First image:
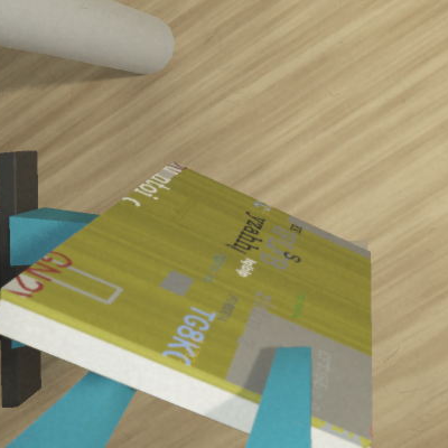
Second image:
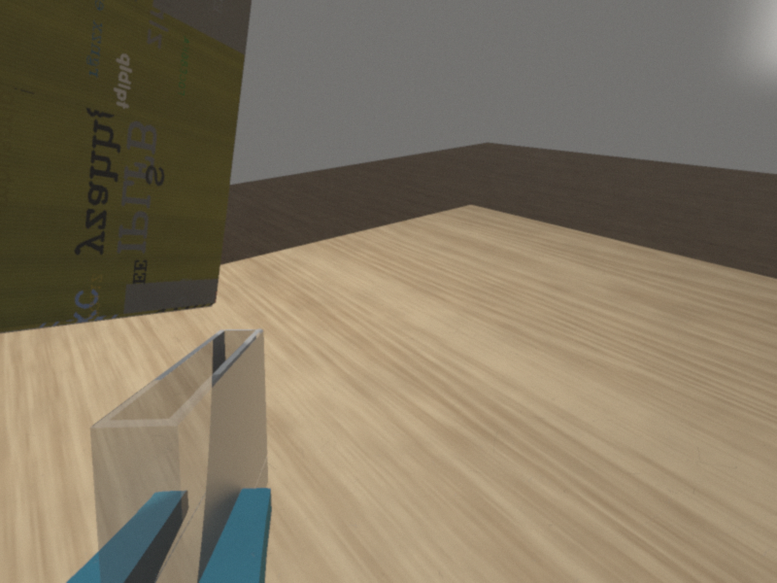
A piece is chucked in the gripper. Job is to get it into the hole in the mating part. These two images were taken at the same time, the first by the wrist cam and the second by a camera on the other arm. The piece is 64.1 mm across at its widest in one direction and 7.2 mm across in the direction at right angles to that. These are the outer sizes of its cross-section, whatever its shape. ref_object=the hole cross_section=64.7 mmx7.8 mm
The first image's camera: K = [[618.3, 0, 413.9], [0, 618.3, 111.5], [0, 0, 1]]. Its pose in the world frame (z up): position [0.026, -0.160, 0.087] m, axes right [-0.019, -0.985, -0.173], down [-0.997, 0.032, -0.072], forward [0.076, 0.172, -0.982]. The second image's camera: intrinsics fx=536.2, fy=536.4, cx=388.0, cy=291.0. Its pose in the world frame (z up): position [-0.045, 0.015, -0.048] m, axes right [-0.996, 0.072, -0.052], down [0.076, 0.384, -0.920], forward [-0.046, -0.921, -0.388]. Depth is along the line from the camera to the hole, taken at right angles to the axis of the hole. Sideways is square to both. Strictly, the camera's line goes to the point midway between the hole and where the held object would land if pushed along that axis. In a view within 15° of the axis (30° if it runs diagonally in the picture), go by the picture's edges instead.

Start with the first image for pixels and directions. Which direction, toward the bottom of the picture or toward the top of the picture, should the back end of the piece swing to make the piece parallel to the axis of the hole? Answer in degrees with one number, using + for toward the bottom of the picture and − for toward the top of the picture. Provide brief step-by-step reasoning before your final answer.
Leading end at (269, 216)
50 mm back along its center line: (233, 289)
If it were straight, that would be at (241, 252)
The difference has a component of 37.0 px toward the bottom of the picture
At about 4.55 px/mm, that's 37.0 / 4.55 = 8.1 mm
Its back end leans asin(8.1 / 50) = 9° that way, so its leading end points toward the top of the picture
Answer: -9
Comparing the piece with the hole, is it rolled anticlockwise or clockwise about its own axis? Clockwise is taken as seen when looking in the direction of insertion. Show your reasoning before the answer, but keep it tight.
Across its leading end, its midline runs from (170, 171) to (364, 259)
Matched to the hole, that would run from (161, 220) to (375, 213)
So it's rolled about 28° clockwise
Answer: clockwise
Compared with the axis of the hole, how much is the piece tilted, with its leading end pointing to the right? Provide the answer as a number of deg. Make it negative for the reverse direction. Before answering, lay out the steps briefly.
Leading end at (269, 216)
50 mm back along its center line: (233, 289)
If it were straight, that would be at (241, 252)
The difference has a component of 7.9 px to the left
At about 4.66 px/mm, that's 7.9 / 4.66 = 1.7 mm
Its back end leans asin(1.7 / 50) = 2° that way, so its leading end points to the right
Answer: 2
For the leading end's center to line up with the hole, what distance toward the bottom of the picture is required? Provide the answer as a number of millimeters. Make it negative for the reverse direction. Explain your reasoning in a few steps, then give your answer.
Leading end at (269, 216), hole at (261, 288)
Gap along the axis ≈ 8.1 mm
Pushed straight in, it lands at (272, 212)
Its miss has a component of 75.3 px toward the top of the picture
Scale that way ≈ 3.21 px/mm
Offset = 75.3 / 3.21 = 23.5 mm
Answer: 23.5
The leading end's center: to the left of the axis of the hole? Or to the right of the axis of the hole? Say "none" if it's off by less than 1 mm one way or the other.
right
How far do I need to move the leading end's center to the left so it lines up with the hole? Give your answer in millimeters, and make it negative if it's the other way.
3.4
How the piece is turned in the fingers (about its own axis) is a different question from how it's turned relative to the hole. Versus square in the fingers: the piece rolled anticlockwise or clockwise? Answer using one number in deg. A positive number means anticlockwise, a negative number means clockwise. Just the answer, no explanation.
-28
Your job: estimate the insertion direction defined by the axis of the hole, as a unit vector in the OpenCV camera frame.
[-0.11, 0.01, 0.99]
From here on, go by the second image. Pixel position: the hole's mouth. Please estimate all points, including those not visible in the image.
(205, 361)
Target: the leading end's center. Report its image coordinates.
(87, 318)
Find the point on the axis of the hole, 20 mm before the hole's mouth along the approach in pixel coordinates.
(200, 257)
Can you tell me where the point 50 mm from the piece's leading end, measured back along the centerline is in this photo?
(109, 53)
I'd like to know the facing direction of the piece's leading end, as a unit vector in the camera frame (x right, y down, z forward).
[-0.16, 0.98, 0.14]
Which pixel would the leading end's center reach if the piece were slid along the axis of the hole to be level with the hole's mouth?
(90, 358)
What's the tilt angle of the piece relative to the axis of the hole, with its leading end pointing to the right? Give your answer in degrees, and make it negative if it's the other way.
-8
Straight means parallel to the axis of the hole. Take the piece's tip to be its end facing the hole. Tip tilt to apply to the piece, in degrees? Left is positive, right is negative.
-8°
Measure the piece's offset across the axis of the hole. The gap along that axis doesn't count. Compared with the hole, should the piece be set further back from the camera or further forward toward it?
Further forward
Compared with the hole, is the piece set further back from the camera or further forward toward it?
Further back
